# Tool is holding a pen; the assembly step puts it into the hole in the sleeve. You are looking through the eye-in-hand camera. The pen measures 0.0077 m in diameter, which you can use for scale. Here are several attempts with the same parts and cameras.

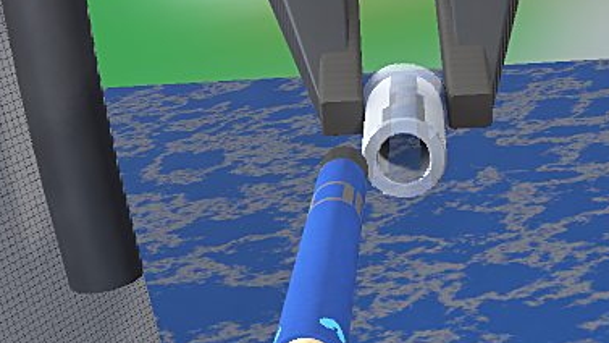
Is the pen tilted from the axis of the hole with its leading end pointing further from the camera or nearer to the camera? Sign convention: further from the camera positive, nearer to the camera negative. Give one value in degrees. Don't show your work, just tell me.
6.2
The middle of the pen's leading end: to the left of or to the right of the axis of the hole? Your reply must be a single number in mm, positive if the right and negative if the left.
-9.6
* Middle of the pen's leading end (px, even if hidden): (344, 167)
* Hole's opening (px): (404, 159)
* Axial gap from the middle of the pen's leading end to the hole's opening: 2.3 mm

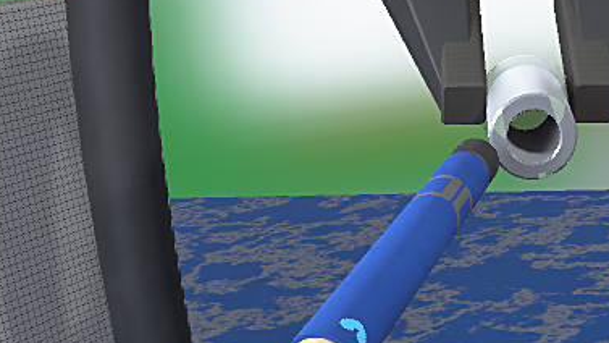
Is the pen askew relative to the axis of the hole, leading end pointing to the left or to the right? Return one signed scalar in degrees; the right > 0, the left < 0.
10.9
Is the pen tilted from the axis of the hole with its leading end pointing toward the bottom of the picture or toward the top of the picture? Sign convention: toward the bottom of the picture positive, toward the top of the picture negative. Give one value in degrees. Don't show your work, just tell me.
-0.3
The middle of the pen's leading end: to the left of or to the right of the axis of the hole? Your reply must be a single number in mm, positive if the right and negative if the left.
-9.0
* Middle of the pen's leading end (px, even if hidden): (476, 160)
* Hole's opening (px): (533, 137)
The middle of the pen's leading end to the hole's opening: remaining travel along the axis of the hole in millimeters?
Unclear from nearly end-on: probably 0 to 17 mm. A look from the side would help.

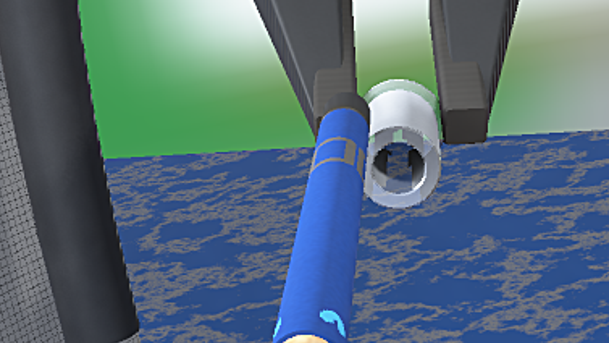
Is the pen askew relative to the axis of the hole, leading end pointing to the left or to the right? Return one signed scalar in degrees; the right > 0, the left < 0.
0.2
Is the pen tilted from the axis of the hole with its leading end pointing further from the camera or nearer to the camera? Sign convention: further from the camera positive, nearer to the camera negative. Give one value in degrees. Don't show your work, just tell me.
-2.3
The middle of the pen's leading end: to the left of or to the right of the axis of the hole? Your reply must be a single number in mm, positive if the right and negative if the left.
-9.0
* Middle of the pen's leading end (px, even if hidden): (347, 113)
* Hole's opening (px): (398, 169)
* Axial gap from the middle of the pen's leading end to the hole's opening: 0.7 mm

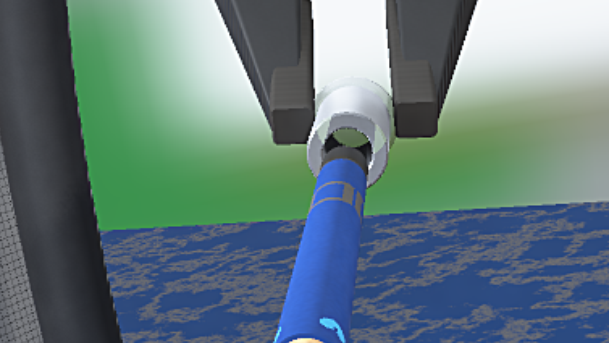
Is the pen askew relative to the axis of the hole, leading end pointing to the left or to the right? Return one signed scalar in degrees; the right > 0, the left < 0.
0.0
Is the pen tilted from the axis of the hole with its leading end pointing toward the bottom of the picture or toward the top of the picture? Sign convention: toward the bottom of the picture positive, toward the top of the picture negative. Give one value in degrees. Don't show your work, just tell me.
0.0
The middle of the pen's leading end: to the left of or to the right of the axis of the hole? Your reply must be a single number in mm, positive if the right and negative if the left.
0.0
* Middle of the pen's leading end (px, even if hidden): (344, 167)
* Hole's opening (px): (347, 153)
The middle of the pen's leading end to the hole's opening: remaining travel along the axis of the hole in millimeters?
Unclear from nearly end-on: probably 4 to 28 mm. A look from the side would help.

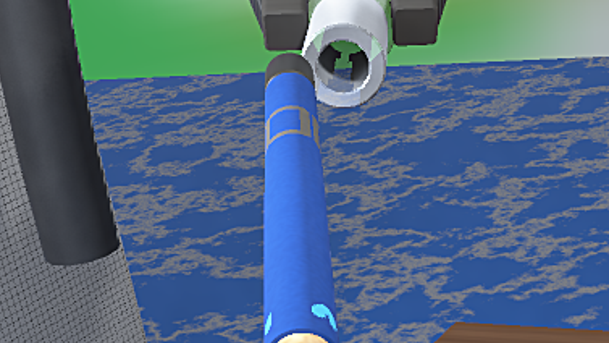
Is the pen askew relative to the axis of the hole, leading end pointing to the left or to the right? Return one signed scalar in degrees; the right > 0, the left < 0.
-5.7
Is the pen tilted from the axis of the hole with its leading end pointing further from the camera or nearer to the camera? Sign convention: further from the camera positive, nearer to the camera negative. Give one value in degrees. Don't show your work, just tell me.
-1.8
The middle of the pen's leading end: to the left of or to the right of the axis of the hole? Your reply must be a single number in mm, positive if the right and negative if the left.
-8.1
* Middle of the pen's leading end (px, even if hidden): (289, 74)
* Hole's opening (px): (343, 67)
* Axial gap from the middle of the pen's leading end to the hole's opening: 6.9 mm

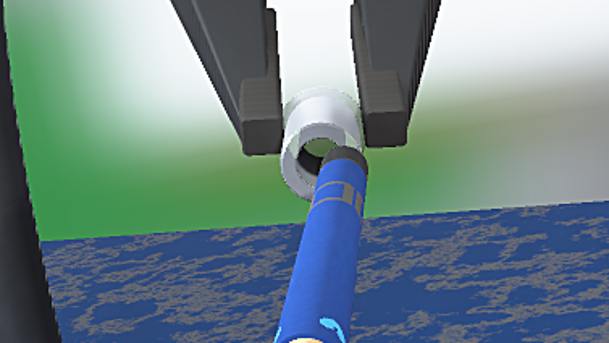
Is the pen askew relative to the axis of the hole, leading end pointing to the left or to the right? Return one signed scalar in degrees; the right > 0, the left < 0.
3.0
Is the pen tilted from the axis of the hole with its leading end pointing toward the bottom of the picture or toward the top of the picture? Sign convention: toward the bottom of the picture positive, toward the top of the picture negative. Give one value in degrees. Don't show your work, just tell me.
-0.3
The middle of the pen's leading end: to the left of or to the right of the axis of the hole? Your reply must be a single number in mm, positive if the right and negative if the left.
3.9
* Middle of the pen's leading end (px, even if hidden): (344, 167)
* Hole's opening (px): (321, 163)
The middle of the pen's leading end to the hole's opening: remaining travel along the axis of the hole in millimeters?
Unclear from nearly end-on: probably 3 to 28 mm. A look from the side would help.

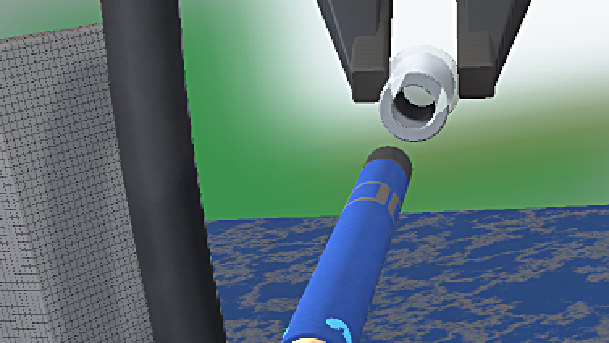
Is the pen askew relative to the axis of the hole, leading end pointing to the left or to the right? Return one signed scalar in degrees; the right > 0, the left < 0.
0.0
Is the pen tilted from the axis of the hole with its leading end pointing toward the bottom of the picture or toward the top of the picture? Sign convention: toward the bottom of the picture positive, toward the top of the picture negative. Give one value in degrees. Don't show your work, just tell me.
0.1
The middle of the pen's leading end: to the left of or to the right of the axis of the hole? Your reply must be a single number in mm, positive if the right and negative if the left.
-0.2
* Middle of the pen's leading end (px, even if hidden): (389, 167)
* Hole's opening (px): (413, 107)
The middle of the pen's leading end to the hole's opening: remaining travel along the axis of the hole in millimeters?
Unclear from nearly end-on: probably 45 to 73 mm. A look from the side would help.

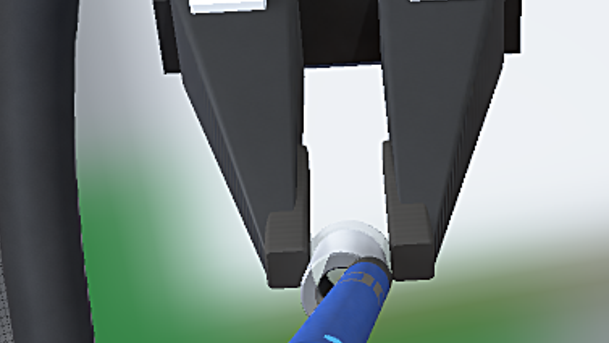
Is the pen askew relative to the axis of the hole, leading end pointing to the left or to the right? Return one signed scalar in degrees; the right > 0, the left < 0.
2.1
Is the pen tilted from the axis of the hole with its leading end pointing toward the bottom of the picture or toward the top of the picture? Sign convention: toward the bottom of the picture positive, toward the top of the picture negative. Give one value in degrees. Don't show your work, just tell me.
4.0
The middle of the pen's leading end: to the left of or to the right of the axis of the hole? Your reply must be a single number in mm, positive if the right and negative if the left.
4.6
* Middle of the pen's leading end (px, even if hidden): (369, 278)
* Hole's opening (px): (342, 294)
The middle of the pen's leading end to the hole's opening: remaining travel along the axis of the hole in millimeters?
Unclear from nearly end-on: probably 0 to 17 mm. A look from the side would help.
